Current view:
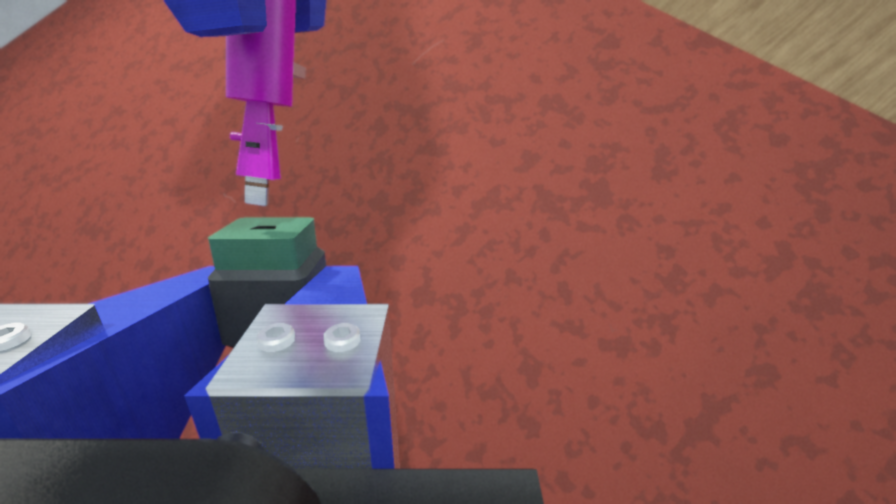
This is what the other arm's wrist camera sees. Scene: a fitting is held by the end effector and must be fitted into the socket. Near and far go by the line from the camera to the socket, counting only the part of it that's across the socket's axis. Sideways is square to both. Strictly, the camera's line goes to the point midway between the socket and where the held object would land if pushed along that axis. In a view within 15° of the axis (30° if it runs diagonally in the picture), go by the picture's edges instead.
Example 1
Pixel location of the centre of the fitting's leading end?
[258, 203]
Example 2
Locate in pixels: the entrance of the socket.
[264, 227]
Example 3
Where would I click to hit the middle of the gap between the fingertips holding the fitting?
[267, 33]
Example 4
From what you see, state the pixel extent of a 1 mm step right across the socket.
5.4
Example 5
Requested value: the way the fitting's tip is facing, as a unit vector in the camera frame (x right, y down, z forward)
[-0.12, 0.97, 0.23]
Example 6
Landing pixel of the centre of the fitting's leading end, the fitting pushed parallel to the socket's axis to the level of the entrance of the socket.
[262, 229]
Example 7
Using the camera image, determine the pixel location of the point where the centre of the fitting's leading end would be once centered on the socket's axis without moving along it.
[260, 202]
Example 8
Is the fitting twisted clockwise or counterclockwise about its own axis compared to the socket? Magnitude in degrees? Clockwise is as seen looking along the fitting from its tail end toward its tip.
7.7 deg clockwise
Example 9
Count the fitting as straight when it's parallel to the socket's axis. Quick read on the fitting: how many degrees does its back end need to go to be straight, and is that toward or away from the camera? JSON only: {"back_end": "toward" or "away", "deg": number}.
{"back_end": "toward", "deg": 4.2}
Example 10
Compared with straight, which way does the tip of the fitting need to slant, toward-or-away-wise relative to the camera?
Away from the camera
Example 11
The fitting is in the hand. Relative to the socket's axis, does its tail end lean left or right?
right
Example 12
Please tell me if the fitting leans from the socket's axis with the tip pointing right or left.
left
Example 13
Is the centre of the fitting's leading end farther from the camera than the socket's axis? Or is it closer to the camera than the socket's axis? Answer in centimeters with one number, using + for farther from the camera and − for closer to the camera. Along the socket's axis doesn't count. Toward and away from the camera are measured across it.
-0.10
